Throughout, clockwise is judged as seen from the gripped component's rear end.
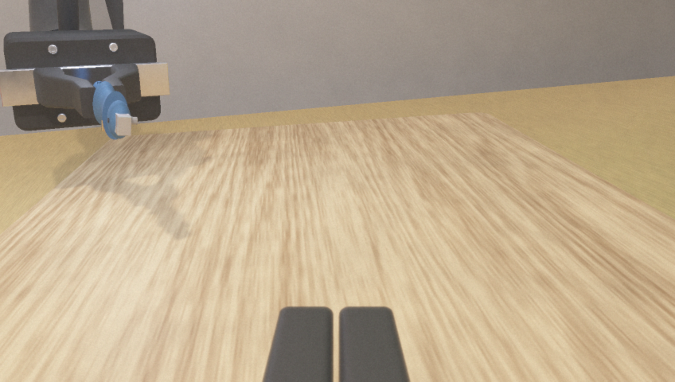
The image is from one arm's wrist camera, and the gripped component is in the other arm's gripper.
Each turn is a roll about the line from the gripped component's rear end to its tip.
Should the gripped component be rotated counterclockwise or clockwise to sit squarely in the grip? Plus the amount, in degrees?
7 degrees clockwise
